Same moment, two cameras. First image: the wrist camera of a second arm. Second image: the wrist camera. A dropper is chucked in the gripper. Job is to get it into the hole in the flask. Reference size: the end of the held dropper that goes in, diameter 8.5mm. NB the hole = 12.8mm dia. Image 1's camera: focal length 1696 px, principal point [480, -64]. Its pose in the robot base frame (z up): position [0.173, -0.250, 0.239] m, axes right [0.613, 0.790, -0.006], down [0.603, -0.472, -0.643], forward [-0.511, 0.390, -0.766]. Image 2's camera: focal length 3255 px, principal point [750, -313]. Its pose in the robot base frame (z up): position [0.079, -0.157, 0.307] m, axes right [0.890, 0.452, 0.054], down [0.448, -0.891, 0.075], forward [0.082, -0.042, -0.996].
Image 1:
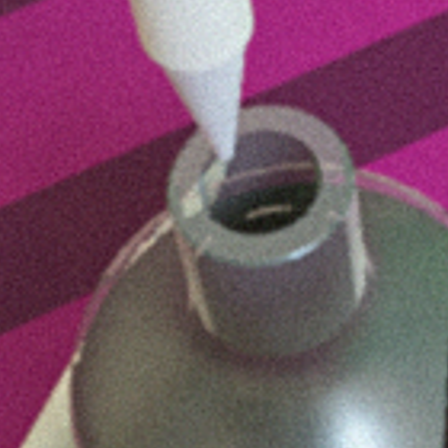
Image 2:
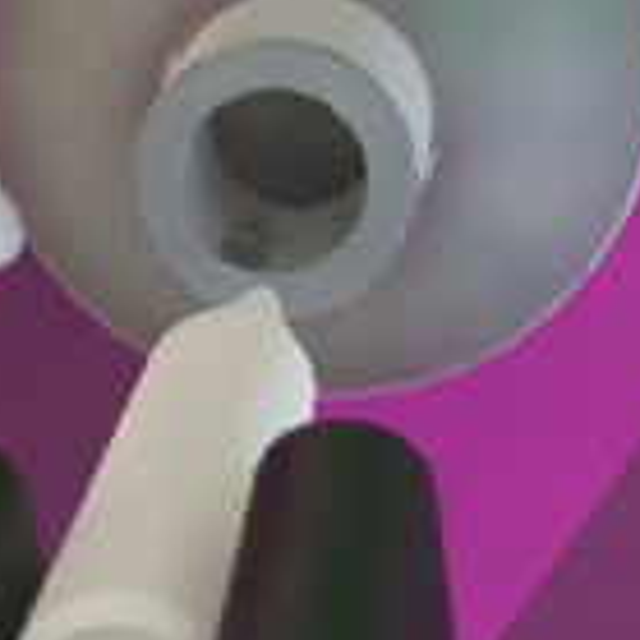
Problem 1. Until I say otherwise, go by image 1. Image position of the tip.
[224, 152]
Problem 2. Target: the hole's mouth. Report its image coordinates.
[260, 181]
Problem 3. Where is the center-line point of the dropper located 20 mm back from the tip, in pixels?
[196, 28]
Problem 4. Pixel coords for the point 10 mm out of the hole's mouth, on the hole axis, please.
[249, 128]
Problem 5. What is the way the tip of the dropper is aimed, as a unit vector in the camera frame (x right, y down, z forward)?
[0.01, 0.64, 0.77]
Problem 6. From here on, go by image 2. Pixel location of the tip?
[262, 300]
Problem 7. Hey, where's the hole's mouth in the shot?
[273, 181]
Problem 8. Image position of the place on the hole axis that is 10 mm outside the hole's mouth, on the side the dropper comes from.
[259, 216]
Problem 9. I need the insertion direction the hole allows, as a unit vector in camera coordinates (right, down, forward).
[-0.05, -0.07, 1.00]
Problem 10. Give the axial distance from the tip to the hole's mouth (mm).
12.6 mm
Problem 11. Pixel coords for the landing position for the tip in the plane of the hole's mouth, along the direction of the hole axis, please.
[280, 251]
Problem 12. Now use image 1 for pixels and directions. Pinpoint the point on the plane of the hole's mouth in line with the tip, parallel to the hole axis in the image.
[239, 219]
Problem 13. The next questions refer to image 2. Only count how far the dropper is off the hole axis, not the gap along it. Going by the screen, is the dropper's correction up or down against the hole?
The correction is up on the screen.
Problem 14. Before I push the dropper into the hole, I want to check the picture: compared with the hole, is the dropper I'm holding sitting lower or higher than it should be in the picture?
lower
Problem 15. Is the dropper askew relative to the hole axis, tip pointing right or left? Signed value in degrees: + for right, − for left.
0
